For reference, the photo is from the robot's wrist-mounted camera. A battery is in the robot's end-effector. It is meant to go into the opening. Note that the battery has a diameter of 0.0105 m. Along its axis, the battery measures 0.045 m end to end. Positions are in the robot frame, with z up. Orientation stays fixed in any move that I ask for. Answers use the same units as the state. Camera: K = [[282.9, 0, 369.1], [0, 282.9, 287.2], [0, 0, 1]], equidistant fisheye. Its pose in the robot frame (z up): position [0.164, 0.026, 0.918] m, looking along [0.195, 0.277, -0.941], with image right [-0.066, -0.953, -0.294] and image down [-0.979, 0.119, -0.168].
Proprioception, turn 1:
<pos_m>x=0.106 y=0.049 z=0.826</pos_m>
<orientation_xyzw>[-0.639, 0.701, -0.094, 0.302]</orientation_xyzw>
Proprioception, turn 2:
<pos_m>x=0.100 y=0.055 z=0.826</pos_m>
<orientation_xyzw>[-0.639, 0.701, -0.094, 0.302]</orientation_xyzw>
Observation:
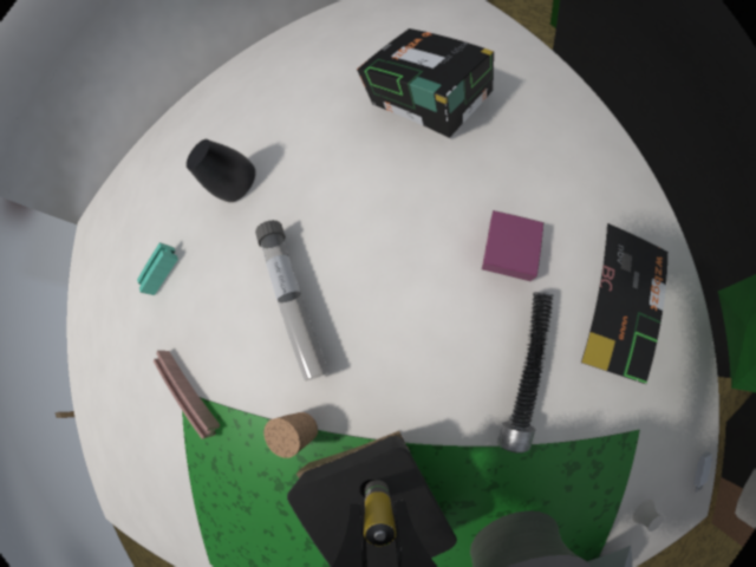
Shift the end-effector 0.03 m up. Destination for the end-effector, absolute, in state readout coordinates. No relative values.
x=0.100 y=0.055 z=0.856
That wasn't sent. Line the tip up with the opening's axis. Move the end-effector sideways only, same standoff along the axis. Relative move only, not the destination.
x=0.000 y=0.002 z=0.001
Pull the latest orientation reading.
[-0.639, 0.701, -0.094, 0.302]
